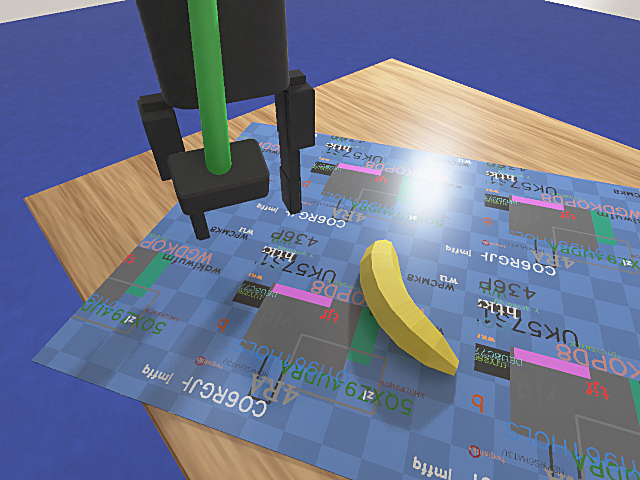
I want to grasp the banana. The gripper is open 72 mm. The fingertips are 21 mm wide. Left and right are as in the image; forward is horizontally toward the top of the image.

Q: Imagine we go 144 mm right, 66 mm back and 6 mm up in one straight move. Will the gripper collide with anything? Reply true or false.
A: false
